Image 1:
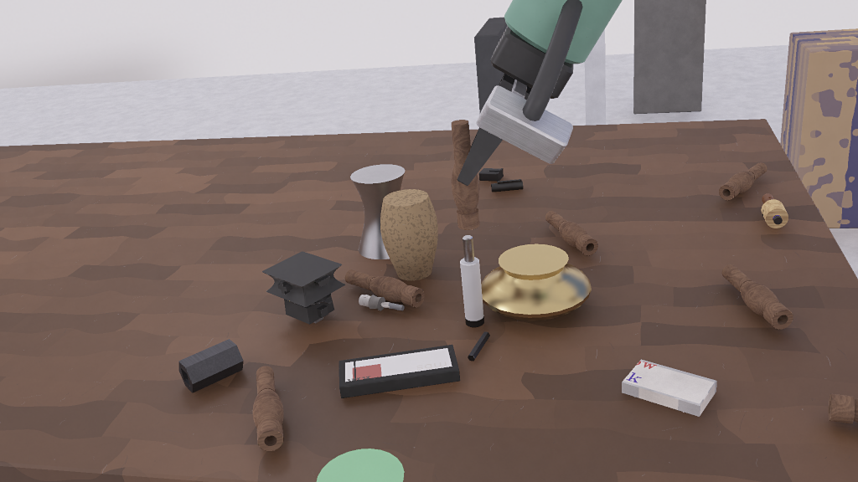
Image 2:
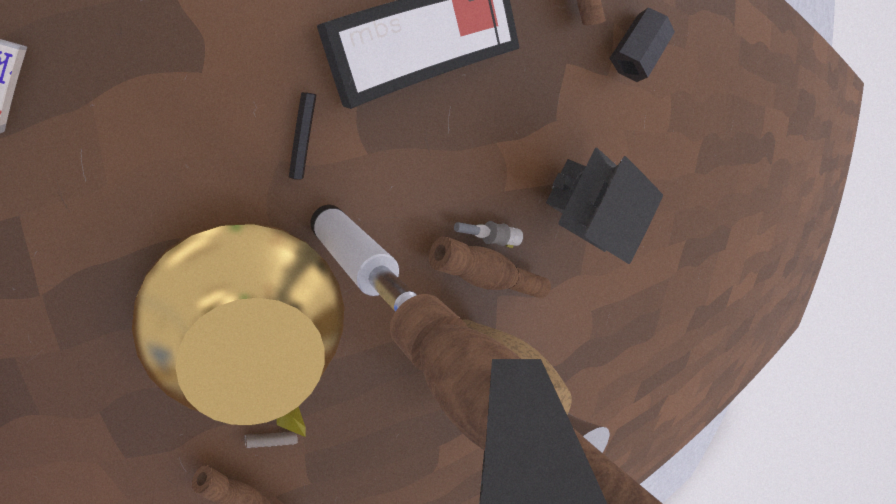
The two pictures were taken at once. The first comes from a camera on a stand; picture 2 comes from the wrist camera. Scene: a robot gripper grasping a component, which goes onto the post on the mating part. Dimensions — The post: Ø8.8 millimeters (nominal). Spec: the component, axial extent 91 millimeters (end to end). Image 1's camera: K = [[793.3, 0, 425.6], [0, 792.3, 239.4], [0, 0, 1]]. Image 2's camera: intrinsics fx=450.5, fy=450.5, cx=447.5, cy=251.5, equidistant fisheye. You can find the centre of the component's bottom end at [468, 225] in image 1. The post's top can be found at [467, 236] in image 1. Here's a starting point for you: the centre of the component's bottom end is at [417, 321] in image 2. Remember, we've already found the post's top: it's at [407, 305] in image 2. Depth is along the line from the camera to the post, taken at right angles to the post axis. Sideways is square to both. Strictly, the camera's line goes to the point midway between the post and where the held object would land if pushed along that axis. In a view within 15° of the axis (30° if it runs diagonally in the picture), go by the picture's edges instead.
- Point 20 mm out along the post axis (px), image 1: [465, 215]
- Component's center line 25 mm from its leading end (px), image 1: [466, 198]
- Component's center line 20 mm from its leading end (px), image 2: [452, 357]
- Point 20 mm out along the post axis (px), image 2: [439, 336]
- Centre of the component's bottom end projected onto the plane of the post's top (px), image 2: [401, 304]
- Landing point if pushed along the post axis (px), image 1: [469, 237]
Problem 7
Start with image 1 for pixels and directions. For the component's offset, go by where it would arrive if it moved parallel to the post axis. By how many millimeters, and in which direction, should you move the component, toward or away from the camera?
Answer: 1.2 mm away from the camera
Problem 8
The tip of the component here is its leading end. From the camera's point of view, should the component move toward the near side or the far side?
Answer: Toward the far side.
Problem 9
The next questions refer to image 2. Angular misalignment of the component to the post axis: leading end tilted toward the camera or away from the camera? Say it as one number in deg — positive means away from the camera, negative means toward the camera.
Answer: 0
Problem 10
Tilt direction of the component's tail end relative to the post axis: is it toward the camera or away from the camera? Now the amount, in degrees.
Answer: 0°
